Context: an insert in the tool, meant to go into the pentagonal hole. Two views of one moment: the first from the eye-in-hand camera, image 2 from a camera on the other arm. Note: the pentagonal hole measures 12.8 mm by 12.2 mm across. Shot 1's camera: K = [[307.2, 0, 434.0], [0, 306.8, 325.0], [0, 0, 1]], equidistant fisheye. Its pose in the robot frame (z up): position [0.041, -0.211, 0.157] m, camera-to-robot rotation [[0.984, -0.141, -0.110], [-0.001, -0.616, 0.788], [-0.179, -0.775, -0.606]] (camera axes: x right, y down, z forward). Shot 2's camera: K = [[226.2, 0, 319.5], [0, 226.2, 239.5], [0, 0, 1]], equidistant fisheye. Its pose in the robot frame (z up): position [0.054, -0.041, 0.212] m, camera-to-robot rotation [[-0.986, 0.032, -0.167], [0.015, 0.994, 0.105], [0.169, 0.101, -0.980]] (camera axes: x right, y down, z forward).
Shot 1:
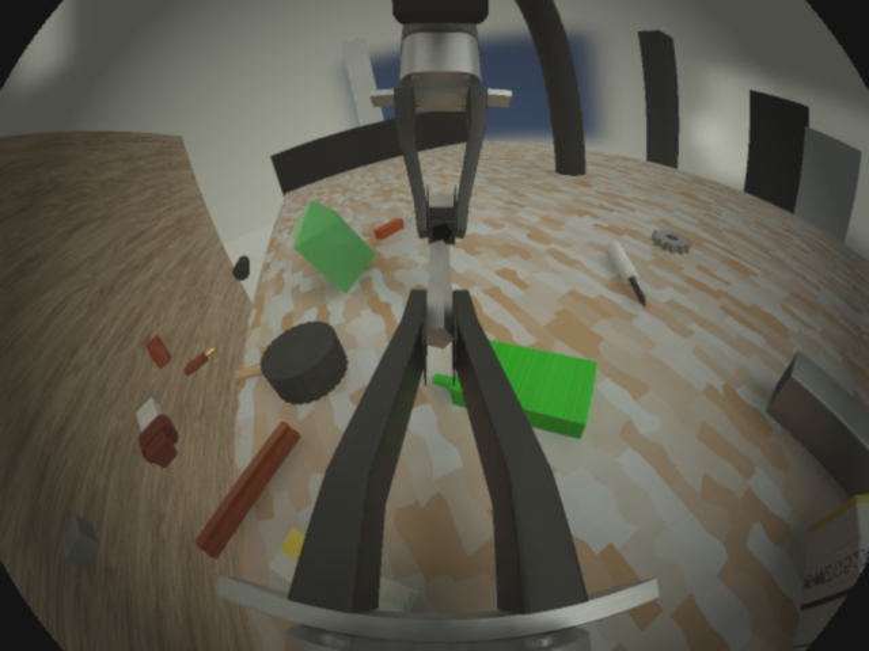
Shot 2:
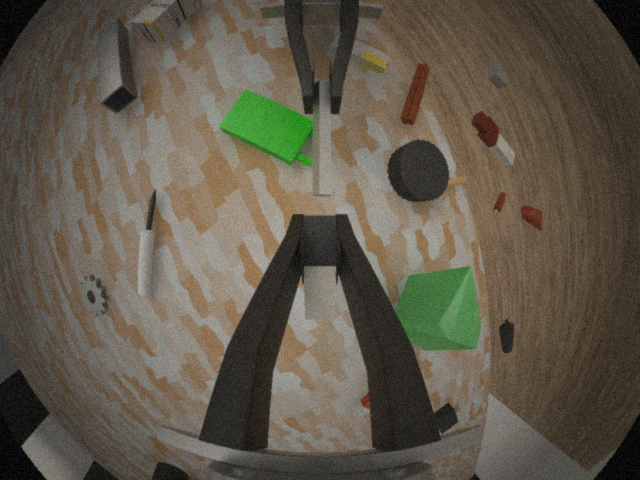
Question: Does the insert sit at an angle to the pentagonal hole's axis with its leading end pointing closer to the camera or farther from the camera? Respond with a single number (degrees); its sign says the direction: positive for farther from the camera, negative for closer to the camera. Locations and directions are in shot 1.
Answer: 0

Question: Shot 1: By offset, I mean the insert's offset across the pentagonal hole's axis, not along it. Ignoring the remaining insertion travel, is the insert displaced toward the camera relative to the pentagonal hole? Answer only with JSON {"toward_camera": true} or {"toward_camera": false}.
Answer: {"toward_camera": false}

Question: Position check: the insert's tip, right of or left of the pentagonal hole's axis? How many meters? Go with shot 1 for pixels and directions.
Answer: left, 0.0016 m
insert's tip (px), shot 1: [439, 248]
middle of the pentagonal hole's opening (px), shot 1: [441, 233]
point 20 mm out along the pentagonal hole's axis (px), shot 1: [442, 247]
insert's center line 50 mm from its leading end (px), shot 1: [439, 301]
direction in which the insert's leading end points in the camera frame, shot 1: [0.01, -0.65, 0.76]
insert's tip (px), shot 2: [322, 195]
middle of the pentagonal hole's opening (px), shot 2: [320, 216]
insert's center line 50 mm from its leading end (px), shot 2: [322, 114]
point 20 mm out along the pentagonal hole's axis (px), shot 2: [320, 179]
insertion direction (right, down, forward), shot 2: [0.00, 1.00, 0.06]
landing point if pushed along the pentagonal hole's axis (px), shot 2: [322, 216]
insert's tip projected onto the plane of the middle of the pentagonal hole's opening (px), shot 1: [439, 240]

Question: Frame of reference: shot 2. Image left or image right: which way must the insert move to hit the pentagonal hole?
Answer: Image left
